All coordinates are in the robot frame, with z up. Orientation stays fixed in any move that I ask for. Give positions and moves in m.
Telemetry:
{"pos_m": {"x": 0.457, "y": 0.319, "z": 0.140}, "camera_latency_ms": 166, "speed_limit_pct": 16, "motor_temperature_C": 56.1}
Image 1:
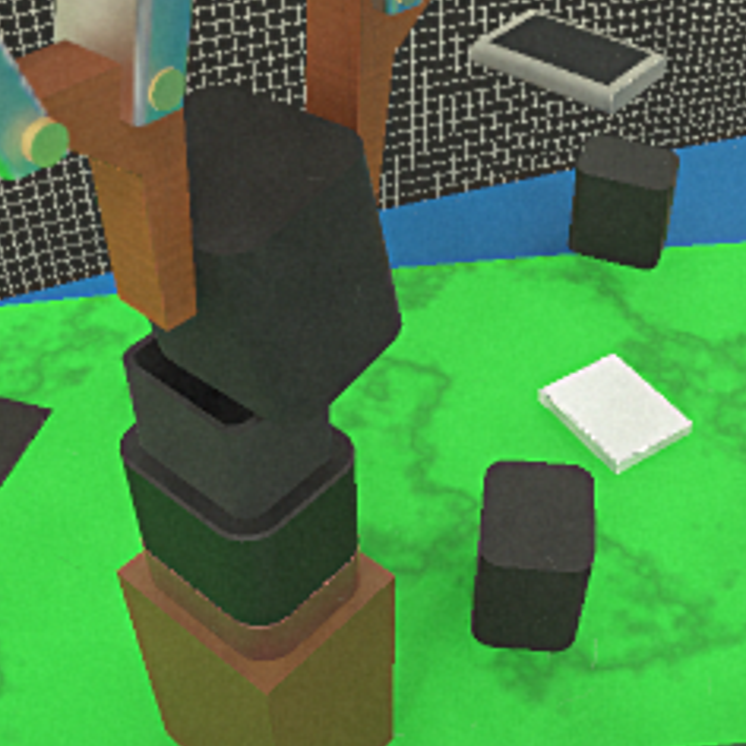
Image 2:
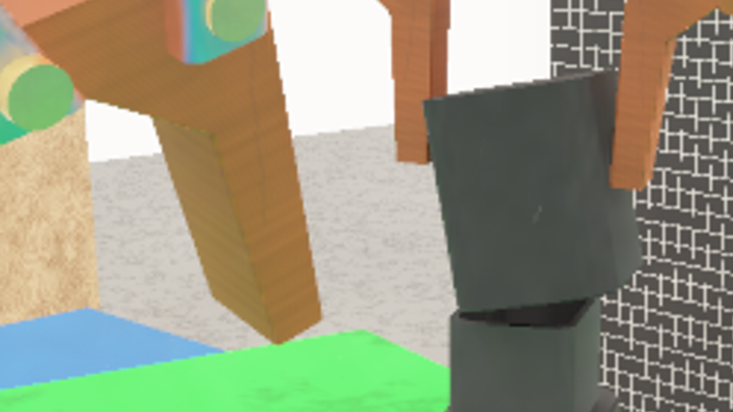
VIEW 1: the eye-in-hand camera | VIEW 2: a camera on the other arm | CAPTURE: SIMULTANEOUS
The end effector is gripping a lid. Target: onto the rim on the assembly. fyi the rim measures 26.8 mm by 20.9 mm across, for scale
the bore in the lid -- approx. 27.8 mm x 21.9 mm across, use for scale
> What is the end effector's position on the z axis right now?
0.140 m

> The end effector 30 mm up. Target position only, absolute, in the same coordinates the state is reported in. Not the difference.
{"x": 0.457, "y": 0.319, "z": 0.170}
